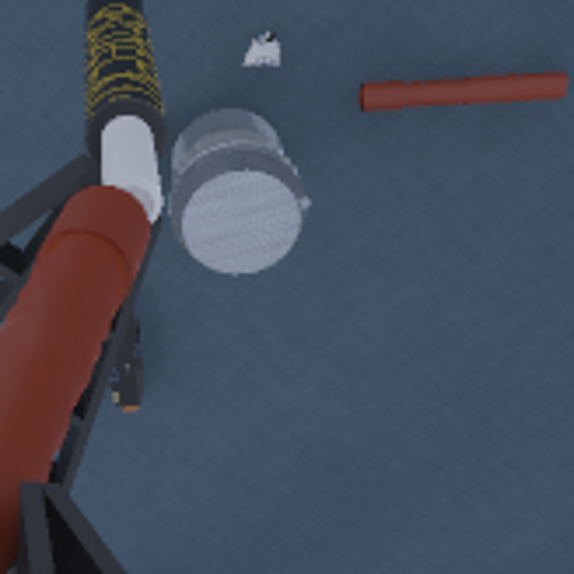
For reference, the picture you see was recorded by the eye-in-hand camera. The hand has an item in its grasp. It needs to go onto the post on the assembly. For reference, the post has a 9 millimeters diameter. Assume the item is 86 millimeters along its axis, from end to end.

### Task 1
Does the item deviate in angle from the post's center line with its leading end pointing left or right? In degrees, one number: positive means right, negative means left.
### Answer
10.9
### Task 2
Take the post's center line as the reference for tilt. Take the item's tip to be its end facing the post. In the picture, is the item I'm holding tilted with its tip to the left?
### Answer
No
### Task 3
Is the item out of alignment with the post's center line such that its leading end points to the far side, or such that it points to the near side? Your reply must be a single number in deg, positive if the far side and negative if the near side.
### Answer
2.2
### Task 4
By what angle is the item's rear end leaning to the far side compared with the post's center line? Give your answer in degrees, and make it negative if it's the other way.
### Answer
-2.2
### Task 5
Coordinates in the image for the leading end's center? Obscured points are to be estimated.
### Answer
(105, 226)
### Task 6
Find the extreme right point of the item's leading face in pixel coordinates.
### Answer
(150, 226)
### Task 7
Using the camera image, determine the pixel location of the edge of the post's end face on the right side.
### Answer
(154, 204)
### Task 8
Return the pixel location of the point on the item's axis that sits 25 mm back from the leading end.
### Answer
(70, 299)
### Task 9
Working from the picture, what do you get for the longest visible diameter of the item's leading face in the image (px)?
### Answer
91
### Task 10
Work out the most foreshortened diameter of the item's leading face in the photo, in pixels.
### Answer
82
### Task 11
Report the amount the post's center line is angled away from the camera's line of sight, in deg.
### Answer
22.7
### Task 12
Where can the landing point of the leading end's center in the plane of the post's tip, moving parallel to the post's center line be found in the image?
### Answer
(104, 211)
